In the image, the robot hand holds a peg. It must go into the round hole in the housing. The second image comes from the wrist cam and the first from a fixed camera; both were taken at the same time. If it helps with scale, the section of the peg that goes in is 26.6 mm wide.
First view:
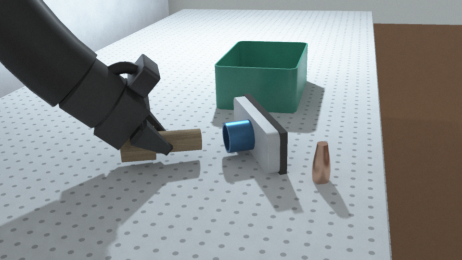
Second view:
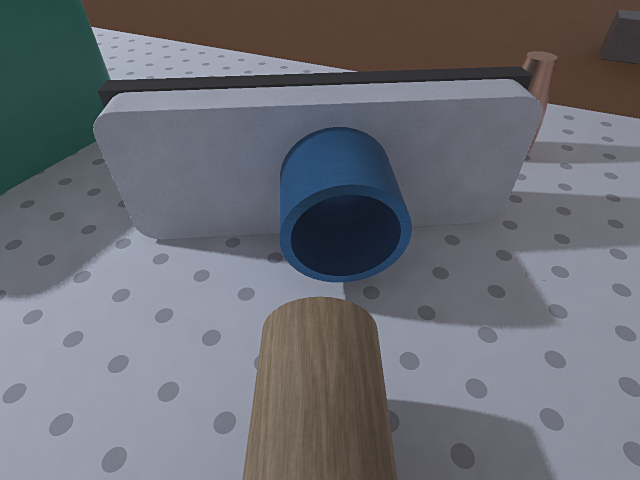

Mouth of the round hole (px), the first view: [226, 137]
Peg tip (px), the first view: [200, 139]
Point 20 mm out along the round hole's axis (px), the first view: [210, 140]
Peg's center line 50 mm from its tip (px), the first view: [159, 142]
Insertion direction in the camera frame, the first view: [0.96, -0.13, 0.24]
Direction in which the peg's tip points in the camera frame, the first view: [0.98, -0.07, 0.19]
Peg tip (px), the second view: [320, 334]
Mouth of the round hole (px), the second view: [345, 239]
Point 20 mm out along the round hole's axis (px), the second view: [355, 293]
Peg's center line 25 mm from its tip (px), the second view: [320, 448]
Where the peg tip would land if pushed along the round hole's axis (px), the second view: [312, 244]
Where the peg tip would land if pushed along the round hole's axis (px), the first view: [224, 135]
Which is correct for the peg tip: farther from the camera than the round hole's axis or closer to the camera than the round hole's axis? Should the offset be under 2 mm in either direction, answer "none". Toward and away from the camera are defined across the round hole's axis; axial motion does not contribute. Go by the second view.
none
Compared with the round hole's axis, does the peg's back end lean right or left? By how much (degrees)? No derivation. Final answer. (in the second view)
Left, 4°
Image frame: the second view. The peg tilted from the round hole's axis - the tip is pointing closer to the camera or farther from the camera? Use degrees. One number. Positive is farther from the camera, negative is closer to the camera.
3
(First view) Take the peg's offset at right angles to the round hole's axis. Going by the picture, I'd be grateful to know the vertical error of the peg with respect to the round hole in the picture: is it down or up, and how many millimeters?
Up, 3 mm
